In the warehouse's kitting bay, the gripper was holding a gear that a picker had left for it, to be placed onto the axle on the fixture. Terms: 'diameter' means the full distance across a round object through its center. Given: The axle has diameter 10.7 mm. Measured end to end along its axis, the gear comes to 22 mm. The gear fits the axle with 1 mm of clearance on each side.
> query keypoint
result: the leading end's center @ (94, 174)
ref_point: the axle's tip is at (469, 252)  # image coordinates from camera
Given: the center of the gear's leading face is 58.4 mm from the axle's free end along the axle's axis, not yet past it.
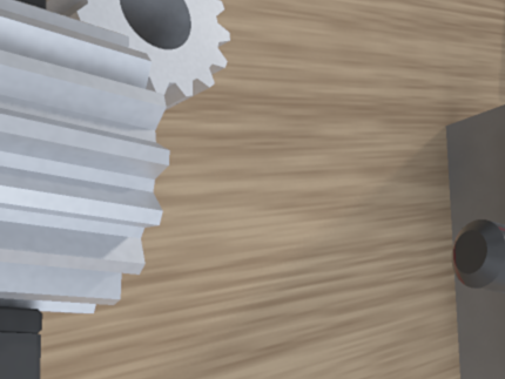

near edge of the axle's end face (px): (486, 255)
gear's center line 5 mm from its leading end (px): (43, 165)
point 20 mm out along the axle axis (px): (376, 231)
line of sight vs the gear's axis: 65°
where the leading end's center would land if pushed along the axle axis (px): (462, 253)
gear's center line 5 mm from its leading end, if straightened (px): (44, 164)

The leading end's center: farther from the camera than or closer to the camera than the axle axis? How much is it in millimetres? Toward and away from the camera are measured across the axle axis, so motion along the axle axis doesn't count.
farther, 1.3 mm

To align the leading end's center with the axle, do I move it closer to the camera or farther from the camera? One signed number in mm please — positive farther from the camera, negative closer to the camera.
-1.3

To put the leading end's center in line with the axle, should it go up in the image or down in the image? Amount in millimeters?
up, 0.5 mm

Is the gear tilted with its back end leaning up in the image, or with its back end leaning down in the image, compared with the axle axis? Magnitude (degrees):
down, 2°

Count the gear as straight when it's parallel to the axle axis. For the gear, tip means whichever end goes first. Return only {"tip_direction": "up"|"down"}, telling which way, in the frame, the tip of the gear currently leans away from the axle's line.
{"tip_direction": "up"}
